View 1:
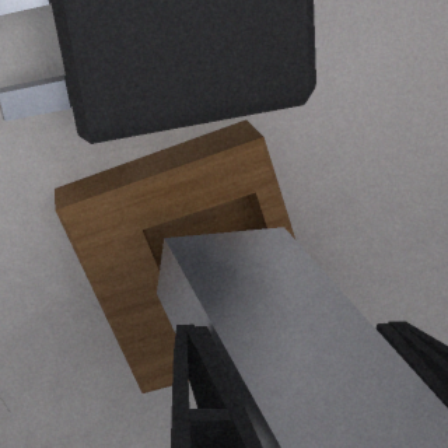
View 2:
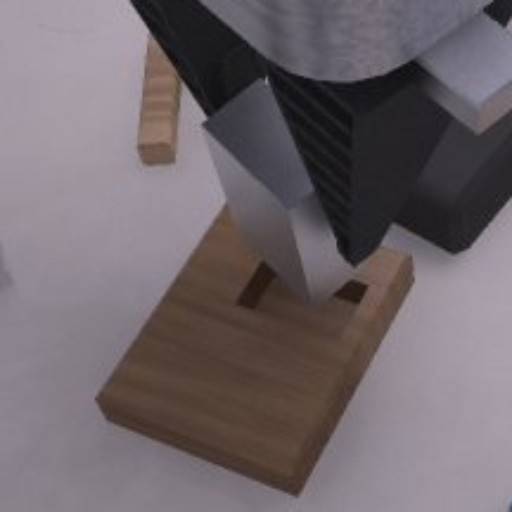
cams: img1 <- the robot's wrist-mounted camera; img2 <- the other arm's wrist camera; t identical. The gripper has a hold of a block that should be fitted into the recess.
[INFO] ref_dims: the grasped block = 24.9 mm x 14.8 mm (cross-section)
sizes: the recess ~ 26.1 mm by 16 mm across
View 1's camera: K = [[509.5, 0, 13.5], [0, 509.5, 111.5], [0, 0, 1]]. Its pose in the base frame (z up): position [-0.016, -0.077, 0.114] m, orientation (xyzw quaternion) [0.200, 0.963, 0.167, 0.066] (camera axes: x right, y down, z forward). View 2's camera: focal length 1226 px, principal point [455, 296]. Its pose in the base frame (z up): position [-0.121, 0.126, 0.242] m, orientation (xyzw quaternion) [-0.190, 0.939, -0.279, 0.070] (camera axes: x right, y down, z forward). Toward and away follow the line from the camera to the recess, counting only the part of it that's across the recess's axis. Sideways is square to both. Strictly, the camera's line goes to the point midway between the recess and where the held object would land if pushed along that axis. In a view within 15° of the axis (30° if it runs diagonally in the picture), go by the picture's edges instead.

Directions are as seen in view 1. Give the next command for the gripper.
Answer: Swing the block's tail end 5° to the left and 10° nearer to the camera, pivoting on its tip. Roll it 23° anticlockwise, as seen from its tail end. Move the block 3.6 mm further from the camera. Then slide it straight in.
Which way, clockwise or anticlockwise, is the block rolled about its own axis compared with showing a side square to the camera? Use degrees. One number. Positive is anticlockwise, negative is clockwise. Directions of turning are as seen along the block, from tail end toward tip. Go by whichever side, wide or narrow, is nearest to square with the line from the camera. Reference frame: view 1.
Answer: -33
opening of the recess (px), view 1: [208, 239]
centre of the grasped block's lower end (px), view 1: [218, 260]
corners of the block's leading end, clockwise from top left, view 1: [164, 238], [283, 227], [269, 282], [156, 293]
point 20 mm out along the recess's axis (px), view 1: [238, 300]
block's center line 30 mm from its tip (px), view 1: [309, 397]
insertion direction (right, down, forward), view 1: [0.06, -0.35, 0.94]
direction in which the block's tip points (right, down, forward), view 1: [-0.11, -0.44, 0.89]
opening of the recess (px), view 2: [302, 294]
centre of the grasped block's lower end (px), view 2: [301, 251]
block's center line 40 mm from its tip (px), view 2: [279, 163]
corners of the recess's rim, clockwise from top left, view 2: [268, 250], [369, 285], [338, 341], [235, 303]
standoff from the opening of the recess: 12.1 mm
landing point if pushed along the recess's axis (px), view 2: [308, 282]
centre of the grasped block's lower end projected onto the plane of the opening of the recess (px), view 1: [202, 228]
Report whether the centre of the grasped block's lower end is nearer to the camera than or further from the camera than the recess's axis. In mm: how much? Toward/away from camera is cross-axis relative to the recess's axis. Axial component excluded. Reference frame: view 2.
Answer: further, 3.0 mm
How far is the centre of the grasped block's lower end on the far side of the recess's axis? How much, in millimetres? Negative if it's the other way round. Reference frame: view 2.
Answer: 3.0
